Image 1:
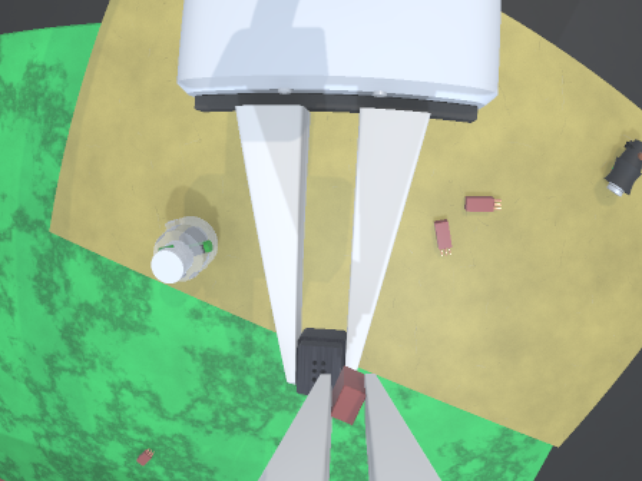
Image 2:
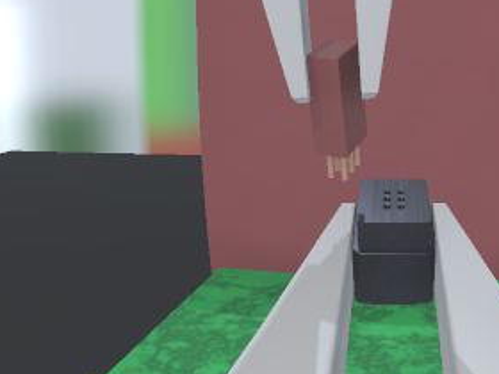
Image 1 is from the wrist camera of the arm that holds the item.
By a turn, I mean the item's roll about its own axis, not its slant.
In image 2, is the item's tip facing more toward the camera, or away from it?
away

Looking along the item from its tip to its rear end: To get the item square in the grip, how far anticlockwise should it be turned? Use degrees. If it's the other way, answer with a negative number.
-24
